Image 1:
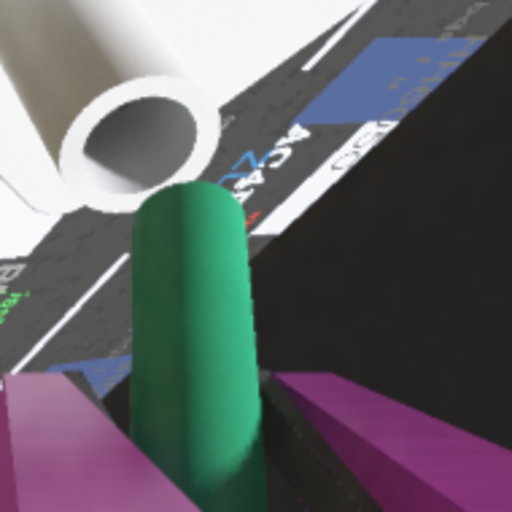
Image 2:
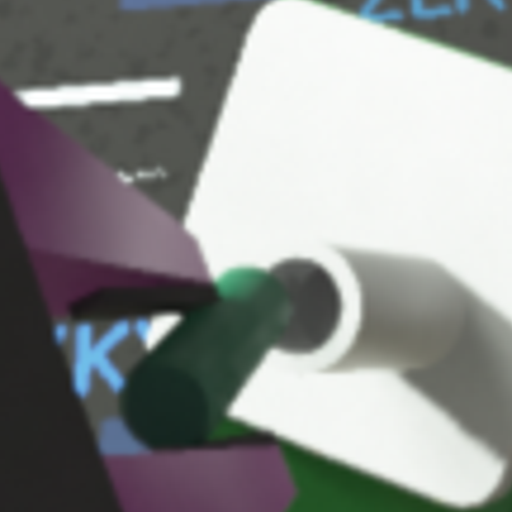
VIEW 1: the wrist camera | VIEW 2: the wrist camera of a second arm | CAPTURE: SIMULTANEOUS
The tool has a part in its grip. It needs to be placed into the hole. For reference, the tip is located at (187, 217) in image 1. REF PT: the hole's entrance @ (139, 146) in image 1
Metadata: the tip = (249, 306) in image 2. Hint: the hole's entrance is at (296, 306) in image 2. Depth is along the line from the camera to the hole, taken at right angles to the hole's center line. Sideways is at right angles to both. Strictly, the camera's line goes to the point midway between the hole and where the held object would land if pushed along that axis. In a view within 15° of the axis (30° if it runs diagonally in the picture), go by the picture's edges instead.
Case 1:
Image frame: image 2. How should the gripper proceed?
Tilt the part's rear end 13° toward the top of the picture and 12° away from the viewer, pivoting on its tip. Then guide it straight in.
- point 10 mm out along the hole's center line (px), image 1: (167, 191)
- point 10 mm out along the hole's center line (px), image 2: (269, 305)
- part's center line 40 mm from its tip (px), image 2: (185, 384)
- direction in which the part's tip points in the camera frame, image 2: [-0.01, -0.05, 1.00]
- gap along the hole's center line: 16 mm
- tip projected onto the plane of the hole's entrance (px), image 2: (294, 308)
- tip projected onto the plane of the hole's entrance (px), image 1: (139, 143)
